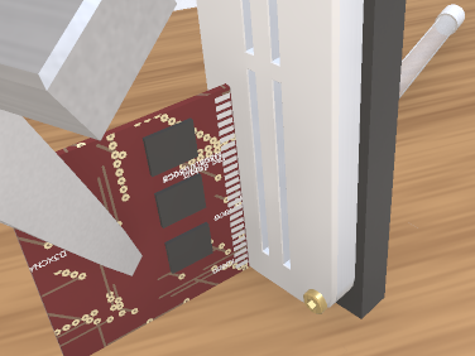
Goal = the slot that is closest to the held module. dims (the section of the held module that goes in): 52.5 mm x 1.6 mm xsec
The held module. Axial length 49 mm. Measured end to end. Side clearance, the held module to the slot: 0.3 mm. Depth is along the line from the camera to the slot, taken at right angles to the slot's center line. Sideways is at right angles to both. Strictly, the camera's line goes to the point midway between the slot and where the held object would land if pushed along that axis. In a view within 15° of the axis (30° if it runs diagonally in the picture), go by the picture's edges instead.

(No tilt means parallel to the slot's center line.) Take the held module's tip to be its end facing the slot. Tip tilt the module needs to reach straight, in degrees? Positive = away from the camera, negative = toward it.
+7.5°

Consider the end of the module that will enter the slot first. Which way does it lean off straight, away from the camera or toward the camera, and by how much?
Toward the camera, 7.5°

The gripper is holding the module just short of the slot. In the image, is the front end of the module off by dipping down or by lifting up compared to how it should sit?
down
